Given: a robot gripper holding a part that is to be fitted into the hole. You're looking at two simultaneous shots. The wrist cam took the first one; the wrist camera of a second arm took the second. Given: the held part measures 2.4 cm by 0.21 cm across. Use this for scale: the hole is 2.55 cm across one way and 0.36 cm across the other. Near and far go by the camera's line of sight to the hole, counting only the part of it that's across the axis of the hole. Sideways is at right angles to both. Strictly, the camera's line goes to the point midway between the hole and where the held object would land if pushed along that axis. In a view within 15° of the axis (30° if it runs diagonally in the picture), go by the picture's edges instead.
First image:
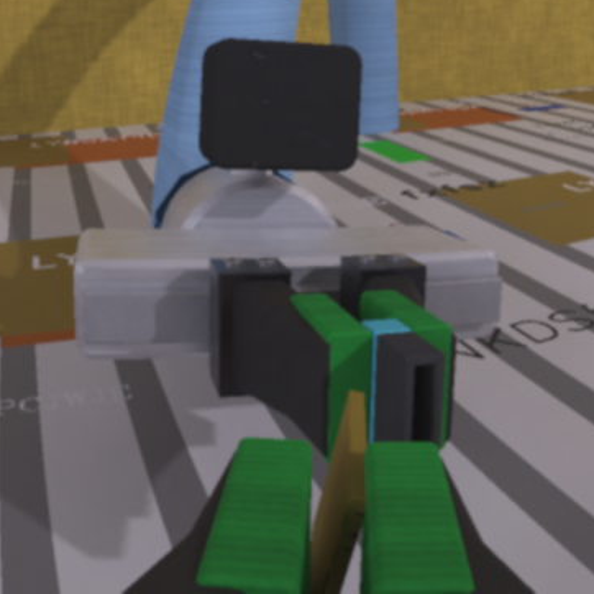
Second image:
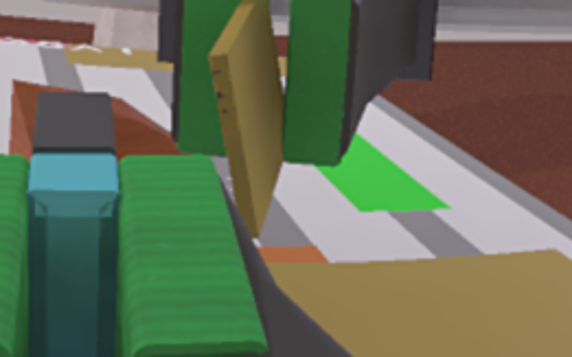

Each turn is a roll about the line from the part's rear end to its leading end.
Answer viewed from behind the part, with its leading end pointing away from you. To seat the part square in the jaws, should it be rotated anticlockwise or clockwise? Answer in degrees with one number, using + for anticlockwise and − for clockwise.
12.2
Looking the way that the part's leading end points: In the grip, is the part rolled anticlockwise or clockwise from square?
Clockwise
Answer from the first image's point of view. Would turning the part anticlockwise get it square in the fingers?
Yes
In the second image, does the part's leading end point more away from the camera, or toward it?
Toward
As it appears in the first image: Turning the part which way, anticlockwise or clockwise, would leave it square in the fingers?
Anticlockwise
